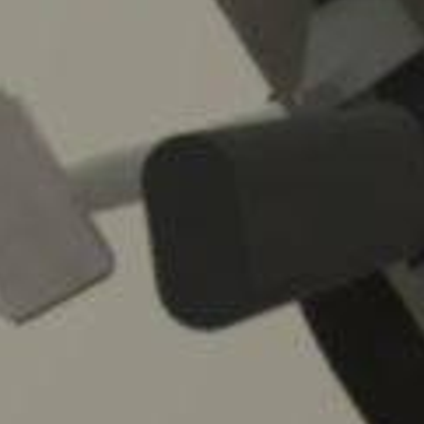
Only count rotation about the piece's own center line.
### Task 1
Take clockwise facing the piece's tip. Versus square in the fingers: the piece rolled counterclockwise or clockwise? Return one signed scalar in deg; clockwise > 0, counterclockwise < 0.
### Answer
22
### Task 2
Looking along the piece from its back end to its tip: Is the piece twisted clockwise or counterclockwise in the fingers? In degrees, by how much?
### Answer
Counterclockwise, 22°
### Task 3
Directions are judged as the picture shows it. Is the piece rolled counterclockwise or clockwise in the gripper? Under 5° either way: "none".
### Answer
Clockwise
